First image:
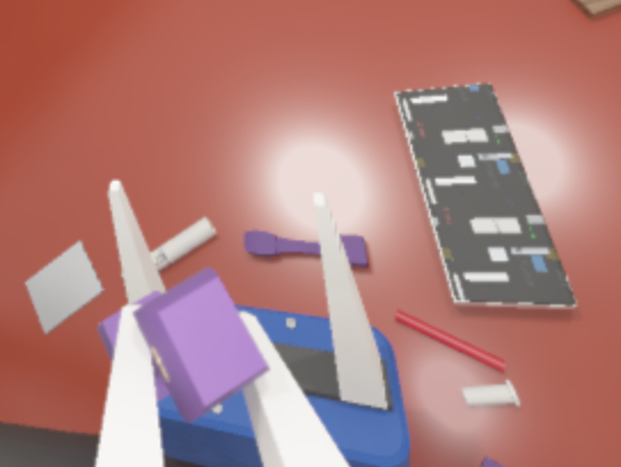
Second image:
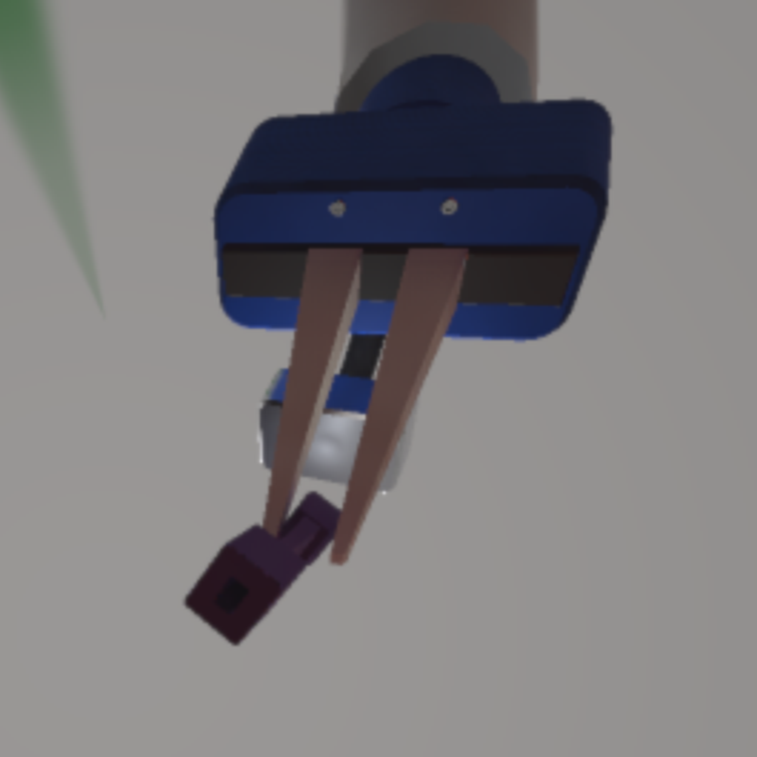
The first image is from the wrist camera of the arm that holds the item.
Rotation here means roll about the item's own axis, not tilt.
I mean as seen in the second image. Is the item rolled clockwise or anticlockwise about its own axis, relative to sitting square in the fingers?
Clockwise

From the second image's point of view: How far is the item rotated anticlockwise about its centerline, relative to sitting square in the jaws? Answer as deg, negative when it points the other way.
-29

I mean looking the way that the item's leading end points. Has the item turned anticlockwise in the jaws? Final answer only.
Yes

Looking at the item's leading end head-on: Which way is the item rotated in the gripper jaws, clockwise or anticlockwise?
Clockwise
